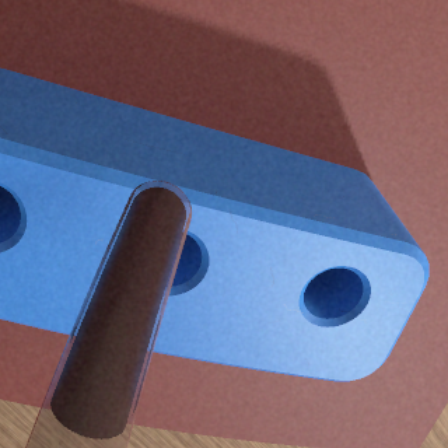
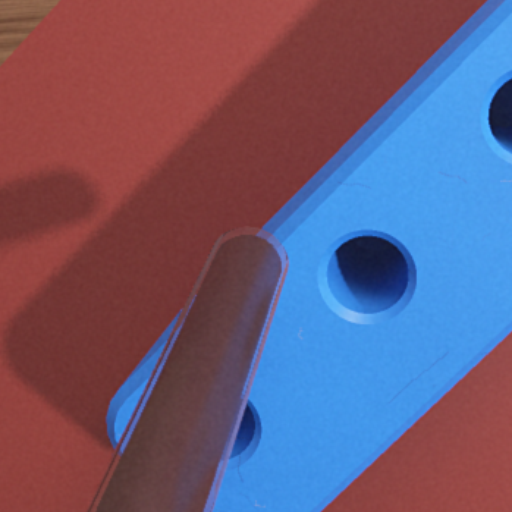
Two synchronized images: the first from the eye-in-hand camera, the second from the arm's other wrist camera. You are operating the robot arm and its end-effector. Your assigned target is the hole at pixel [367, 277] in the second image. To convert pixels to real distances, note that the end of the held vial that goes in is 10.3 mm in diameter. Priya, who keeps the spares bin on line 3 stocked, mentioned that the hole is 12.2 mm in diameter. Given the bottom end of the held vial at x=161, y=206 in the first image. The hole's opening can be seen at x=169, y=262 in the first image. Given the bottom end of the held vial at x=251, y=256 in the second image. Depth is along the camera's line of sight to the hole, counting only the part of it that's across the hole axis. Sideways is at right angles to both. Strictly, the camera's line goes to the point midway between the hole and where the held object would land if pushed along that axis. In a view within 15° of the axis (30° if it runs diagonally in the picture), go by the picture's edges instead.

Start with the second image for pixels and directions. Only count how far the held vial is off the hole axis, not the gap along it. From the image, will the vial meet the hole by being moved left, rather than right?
No
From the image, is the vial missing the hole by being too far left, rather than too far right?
Yes
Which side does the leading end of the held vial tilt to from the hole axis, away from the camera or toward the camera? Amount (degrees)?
Toward, 15°
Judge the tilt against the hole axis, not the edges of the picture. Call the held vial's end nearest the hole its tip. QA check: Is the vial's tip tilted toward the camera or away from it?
The tip is tilted 15° toward the camera.
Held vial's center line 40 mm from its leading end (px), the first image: x=94, y=393
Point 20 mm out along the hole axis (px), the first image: x=179, y=331
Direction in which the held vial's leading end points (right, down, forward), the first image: [0.00, -0.46, 0.89]
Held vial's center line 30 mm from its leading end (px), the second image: x=188, y=415
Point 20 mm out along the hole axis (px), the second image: x=358, y=328
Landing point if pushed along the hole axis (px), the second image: x=262, y=239
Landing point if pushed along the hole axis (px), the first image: x=158, y=182
